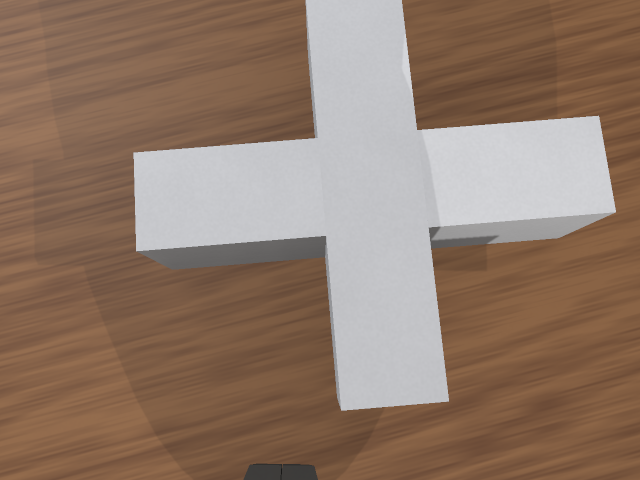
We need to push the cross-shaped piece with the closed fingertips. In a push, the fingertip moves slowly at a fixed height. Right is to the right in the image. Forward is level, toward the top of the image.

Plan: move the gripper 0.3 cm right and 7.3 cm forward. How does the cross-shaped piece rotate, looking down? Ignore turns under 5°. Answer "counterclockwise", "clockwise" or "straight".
clockwise

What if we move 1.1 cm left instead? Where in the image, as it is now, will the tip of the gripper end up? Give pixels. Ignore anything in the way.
(230, 474)

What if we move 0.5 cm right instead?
(307, 474)

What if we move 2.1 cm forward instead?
(284, 372)
